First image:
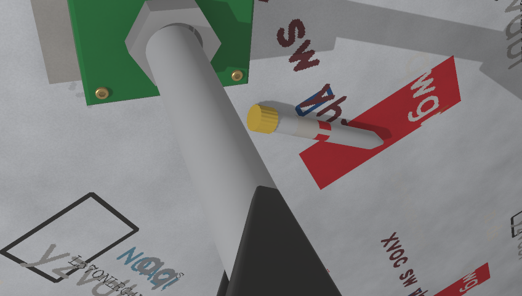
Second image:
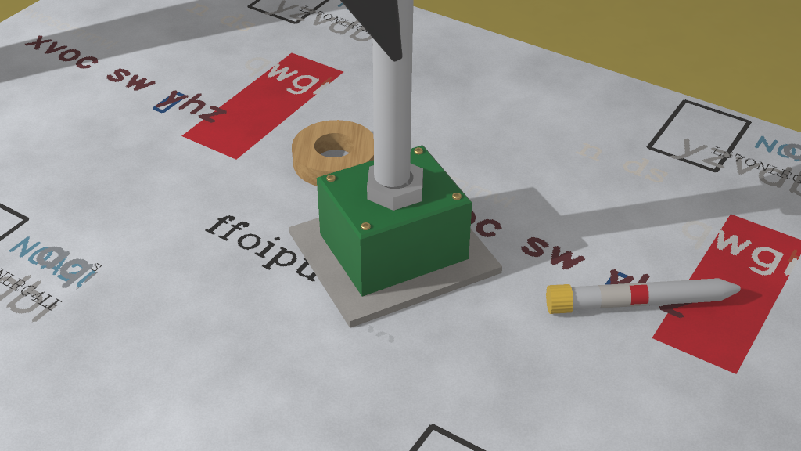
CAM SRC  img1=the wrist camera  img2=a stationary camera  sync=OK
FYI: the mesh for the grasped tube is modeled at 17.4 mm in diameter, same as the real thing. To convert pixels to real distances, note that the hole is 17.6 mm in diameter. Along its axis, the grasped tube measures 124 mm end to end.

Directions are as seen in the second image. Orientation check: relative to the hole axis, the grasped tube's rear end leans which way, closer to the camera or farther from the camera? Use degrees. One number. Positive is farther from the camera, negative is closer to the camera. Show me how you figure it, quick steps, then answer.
Tip at (392, 175)
50 mm back along its center line: (392, 91)
If it were straight, that would be at (391, 88)
The difference has a component of 2.3 px closer to the camera
At about 1.26 px/mm, that's 2.3 / 1.26 = 1.8 mm
Its rear end leans asin(1.8 / 50) = 2° that way, so its tip points farther from the camera
Answer: -2
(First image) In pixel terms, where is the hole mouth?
(176, 48)
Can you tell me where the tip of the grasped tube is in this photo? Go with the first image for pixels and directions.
(173, 50)
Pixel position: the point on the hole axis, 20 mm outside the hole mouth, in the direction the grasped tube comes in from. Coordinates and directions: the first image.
(193, 80)
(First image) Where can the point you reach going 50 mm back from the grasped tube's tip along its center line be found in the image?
(218, 152)
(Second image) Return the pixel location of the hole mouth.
(395, 177)
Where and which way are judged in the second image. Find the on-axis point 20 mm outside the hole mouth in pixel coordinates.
(395, 144)
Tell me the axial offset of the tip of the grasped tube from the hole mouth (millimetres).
1.8 mm
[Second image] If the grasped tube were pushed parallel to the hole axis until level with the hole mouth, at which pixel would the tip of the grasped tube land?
(392, 177)
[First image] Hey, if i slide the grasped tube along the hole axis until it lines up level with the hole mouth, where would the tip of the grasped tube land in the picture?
(171, 47)
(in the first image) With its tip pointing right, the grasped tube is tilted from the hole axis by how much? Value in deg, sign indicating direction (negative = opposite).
1
